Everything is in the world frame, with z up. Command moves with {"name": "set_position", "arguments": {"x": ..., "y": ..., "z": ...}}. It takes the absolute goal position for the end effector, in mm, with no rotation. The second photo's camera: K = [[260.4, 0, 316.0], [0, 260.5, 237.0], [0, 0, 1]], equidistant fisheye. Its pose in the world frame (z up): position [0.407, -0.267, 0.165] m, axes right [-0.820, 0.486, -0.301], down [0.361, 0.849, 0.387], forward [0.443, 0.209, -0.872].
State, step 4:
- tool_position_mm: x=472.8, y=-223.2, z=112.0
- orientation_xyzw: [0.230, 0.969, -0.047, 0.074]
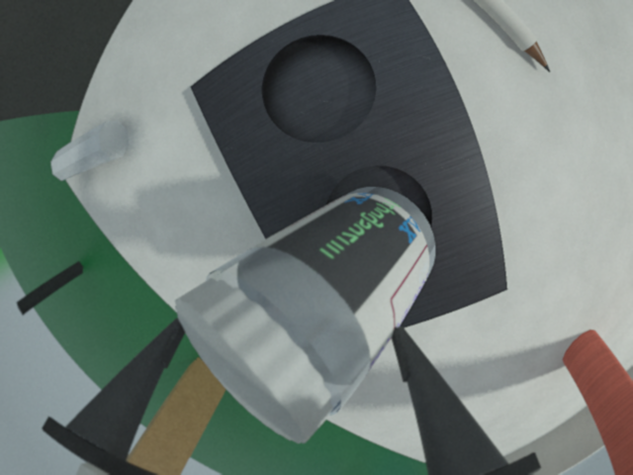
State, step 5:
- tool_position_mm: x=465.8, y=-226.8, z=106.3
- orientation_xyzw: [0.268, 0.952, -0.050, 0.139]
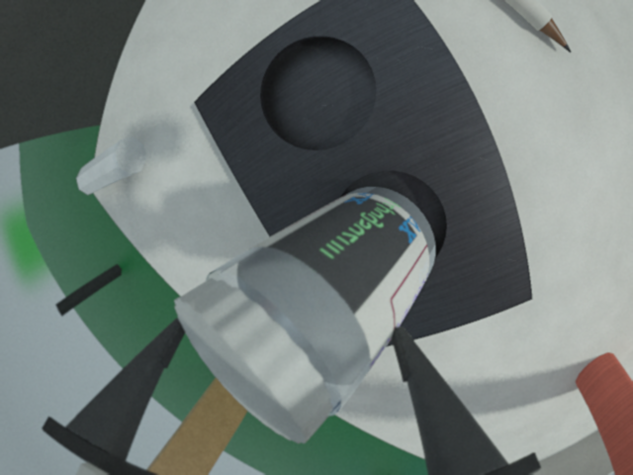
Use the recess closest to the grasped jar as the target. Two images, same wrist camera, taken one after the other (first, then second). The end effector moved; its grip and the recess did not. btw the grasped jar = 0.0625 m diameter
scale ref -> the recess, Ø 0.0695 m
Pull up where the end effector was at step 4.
x=472.8, y=-223.2, z=112.0
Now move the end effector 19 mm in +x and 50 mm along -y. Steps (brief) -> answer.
Now at x=465.8, y=-226.8, z=106.3
Move by x=19.0, y=-50.0, z=0.0
x: 465.8 + 19.0 = 484.8
y: -226.8 - 50.0 = -276.8
z: 106.3 + 0.0 = 106.3
Final answer: {"name": "set_position", "arguments": {"x": 484.8, "y": -276.8, "z": 106.3}}
